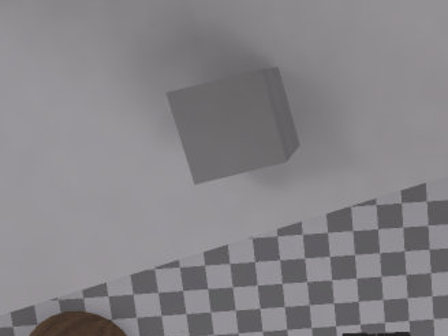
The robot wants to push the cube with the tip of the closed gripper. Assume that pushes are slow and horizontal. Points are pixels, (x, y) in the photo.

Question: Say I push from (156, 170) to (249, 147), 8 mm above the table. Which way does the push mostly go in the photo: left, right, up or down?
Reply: right

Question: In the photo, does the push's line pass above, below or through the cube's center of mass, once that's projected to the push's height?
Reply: Below it

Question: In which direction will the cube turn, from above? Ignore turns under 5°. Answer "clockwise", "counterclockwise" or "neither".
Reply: counterclockwise
